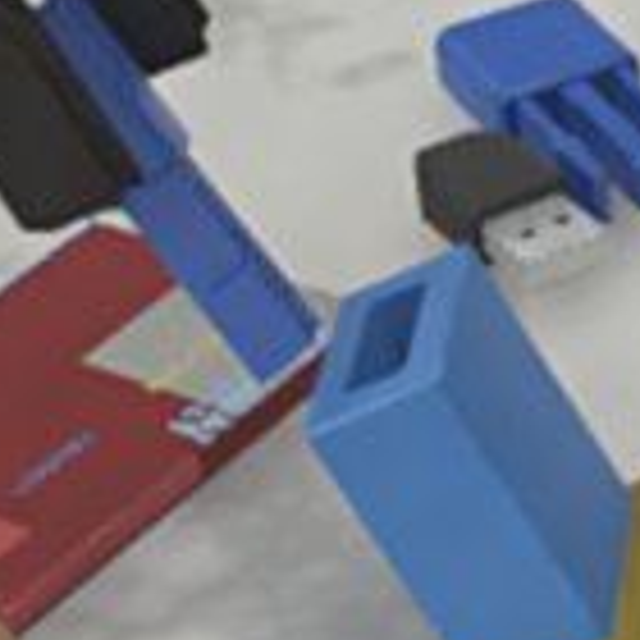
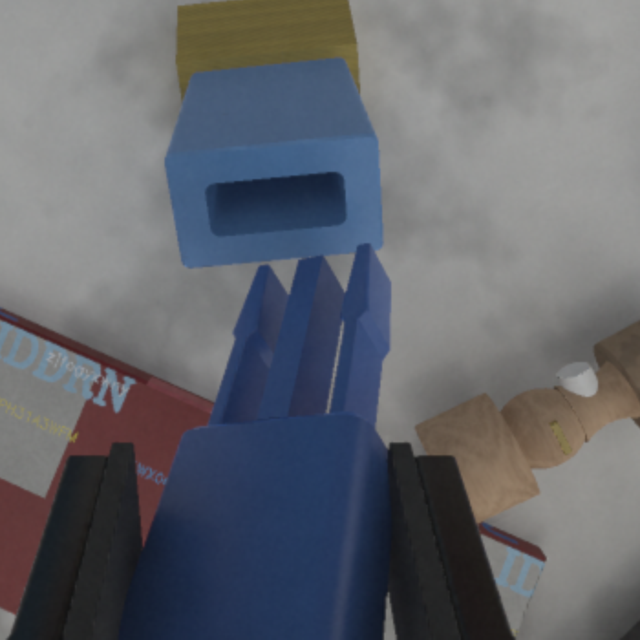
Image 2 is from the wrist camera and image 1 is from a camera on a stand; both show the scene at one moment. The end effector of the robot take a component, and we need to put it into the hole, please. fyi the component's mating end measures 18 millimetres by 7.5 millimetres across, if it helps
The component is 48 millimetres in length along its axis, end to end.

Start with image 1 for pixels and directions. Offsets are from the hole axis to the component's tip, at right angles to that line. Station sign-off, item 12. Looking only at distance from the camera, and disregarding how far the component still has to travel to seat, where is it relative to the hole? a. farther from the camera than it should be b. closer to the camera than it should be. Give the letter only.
b
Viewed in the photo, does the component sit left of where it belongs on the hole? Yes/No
Yes
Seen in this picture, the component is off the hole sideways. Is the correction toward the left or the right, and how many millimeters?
Toward the right, 9.7 mm
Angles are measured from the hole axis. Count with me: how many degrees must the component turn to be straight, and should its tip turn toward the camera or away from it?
18 degrees, away from the camera.
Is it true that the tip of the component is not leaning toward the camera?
No
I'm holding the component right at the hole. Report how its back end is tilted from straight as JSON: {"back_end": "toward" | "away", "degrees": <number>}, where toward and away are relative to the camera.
{"back_end": "away", "degrees": 18}
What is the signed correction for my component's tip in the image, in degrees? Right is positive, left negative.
-5°
